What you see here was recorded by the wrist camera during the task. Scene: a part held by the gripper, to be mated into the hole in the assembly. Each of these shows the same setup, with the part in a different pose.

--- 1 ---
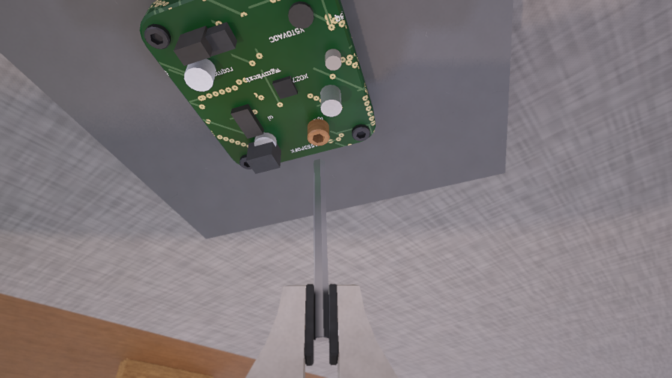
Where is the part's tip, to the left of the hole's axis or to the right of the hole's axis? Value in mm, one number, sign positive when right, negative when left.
0.0
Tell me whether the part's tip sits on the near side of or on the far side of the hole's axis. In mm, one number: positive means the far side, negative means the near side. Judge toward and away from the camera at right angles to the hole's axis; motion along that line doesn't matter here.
0.0
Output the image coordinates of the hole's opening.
(318, 138)
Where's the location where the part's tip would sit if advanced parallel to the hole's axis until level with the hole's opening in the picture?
(318, 138)
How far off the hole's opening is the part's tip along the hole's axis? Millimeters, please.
10.4 mm

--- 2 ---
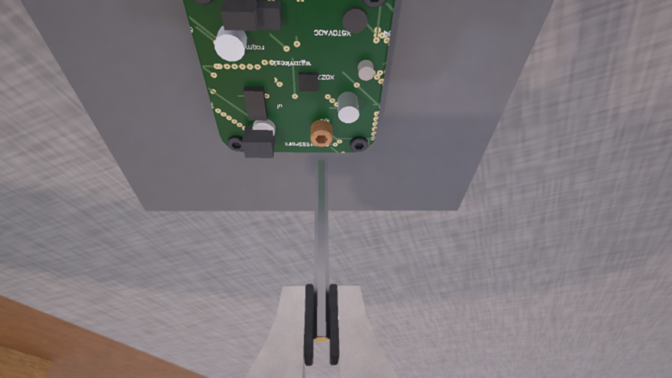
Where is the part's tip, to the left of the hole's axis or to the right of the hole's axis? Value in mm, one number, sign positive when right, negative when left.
0.0
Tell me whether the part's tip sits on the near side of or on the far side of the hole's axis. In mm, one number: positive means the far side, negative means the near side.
0.0
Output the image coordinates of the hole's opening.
(321, 139)
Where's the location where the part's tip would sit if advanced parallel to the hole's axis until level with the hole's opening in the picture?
(321, 139)
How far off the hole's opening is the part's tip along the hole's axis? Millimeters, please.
10.3 mm

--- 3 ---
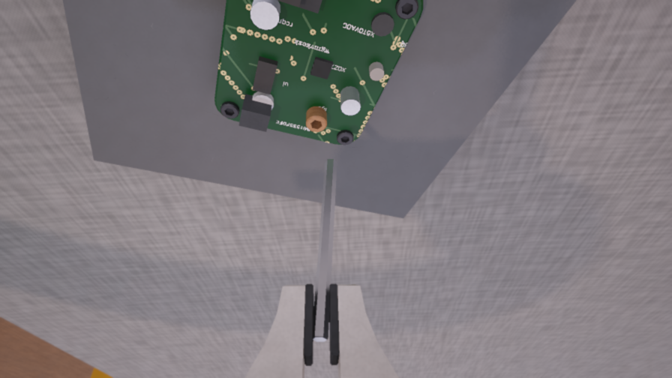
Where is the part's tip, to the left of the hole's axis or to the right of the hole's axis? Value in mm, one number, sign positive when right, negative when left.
4.6
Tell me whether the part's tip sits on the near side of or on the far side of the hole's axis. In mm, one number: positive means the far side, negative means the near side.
-1.7
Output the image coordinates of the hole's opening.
(316, 124)
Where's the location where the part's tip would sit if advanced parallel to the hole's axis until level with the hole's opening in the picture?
(330, 120)
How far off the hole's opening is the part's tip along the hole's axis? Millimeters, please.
19.2 mm

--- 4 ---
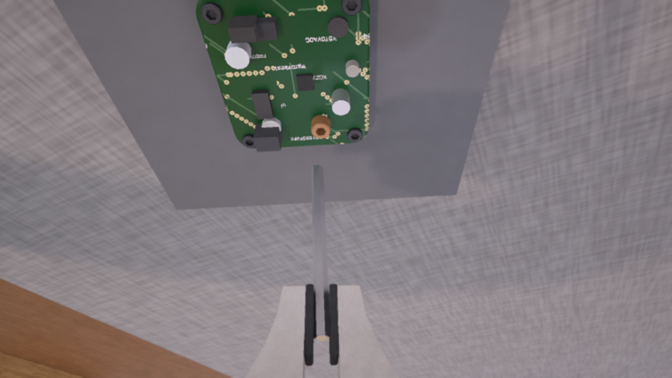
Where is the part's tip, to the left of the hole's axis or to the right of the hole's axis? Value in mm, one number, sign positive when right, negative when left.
-1.1
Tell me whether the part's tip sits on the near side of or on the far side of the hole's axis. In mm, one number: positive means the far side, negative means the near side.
-8.2
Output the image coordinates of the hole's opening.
(320, 131)
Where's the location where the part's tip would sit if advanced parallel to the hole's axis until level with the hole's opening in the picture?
(318, 113)
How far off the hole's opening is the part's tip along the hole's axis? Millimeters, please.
27.1 mm

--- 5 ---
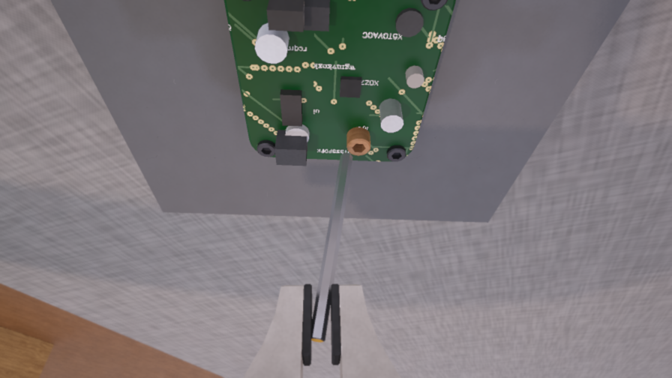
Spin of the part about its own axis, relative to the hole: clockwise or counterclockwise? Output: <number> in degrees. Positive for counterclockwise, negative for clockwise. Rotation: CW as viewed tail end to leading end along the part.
1
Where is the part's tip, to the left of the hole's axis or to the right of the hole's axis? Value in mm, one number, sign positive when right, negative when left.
-3.6
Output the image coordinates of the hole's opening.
(358, 148)
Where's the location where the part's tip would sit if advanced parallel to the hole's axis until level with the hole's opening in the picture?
(346, 148)
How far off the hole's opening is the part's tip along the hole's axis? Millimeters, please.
3.0 mm

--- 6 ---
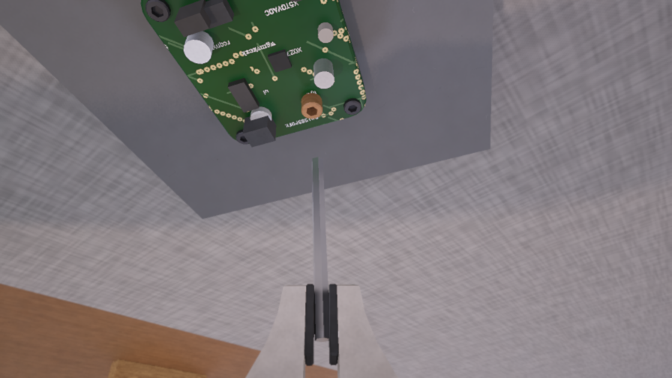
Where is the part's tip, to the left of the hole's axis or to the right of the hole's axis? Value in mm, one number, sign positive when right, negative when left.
1.0
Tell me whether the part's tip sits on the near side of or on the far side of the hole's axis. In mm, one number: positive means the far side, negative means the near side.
0.6
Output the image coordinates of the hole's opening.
(312, 111)
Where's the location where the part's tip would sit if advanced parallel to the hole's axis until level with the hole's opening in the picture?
(315, 112)
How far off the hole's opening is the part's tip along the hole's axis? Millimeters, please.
21.9 mm

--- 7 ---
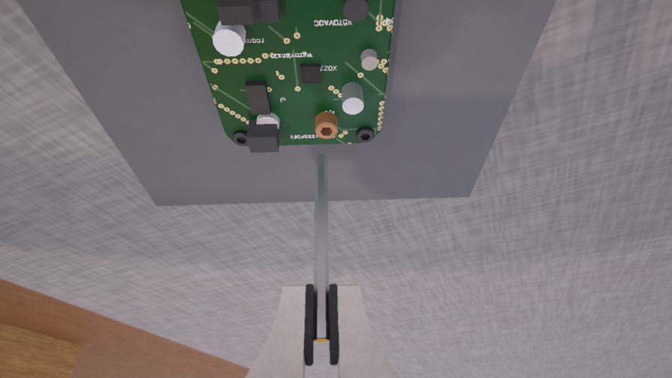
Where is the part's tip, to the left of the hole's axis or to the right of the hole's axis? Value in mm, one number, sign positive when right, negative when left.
-1.7
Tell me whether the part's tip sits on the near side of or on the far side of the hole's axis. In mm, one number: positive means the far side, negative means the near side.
-0.2
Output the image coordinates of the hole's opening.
(326, 131)
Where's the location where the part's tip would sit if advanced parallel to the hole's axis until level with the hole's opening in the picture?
(321, 131)
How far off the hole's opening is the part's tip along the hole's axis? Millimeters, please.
10.7 mm

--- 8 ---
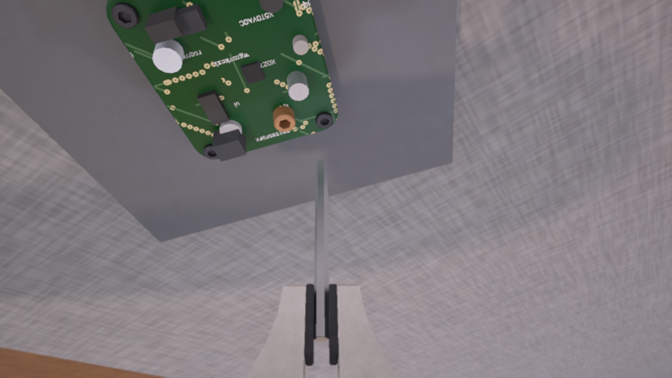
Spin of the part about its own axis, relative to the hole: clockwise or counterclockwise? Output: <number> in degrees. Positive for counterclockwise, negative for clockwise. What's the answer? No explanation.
-5
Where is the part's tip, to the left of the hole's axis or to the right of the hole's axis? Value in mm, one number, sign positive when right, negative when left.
9.4
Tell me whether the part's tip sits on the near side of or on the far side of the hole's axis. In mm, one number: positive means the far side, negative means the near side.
1.6
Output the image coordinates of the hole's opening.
(284, 124)
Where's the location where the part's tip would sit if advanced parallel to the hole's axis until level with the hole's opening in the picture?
(313, 123)
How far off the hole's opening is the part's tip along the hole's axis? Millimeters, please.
19.1 mm
